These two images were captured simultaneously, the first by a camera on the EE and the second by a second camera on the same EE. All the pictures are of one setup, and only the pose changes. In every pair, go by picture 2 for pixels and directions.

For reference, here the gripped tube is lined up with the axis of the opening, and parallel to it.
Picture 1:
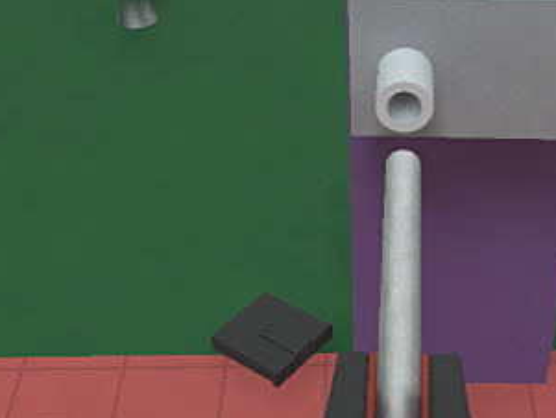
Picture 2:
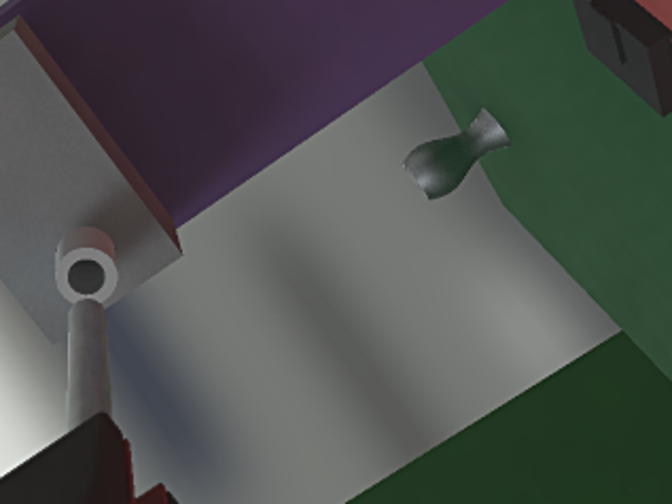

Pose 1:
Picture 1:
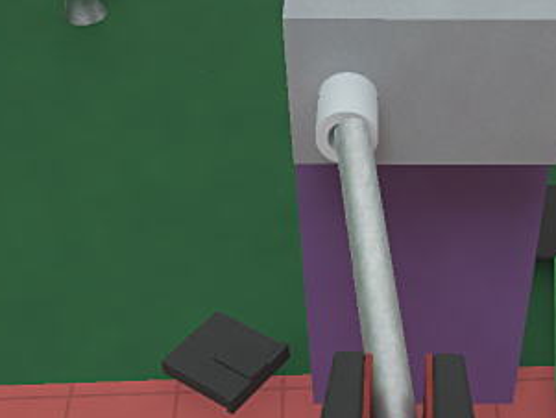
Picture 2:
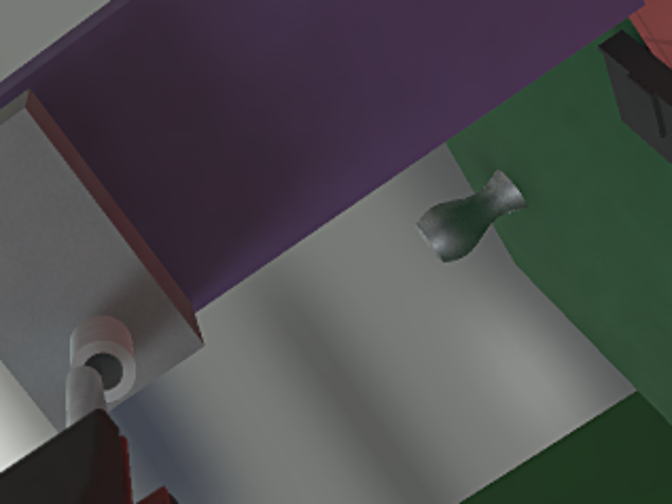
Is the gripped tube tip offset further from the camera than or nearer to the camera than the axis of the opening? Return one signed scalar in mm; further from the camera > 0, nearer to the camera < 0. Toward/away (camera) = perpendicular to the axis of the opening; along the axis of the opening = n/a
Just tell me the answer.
1.0
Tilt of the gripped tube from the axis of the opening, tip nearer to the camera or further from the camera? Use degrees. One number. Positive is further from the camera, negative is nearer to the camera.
9.0
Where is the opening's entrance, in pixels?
[102, 371]
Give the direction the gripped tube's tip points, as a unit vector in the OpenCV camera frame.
[-0.01, -0.06, 1.00]

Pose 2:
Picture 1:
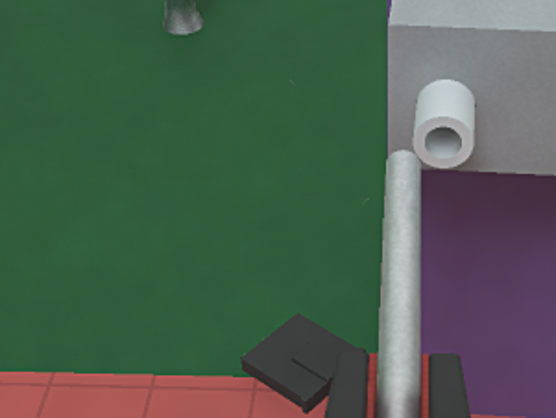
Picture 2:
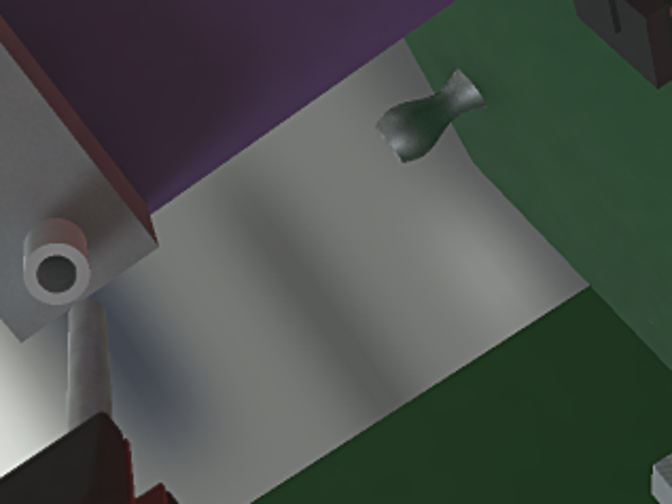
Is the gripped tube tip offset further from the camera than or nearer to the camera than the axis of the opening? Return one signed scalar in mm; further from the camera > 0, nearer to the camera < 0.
5.7
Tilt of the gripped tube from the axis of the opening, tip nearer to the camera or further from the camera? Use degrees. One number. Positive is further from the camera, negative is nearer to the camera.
2.6
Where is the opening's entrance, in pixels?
[56, 274]
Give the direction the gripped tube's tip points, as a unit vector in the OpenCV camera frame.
[0.01, -0.26, 0.97]
